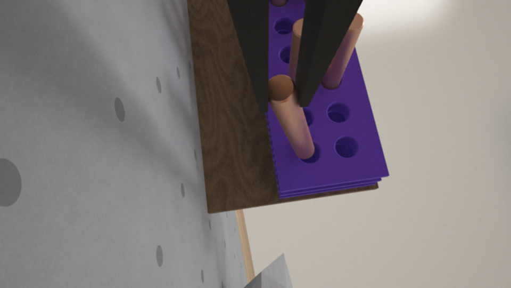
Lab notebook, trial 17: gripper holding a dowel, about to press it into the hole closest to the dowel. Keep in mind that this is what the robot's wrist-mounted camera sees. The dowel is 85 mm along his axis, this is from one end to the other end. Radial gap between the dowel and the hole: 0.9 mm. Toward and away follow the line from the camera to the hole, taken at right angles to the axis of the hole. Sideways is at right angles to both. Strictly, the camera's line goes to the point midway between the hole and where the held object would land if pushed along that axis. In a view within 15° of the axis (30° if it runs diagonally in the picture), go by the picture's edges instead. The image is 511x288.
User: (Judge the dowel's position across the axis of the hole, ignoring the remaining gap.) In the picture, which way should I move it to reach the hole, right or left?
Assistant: right
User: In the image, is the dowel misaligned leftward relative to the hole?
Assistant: Yes
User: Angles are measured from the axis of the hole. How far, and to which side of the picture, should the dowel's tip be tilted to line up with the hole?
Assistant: 11.0° to the left
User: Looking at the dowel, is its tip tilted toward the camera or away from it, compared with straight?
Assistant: away
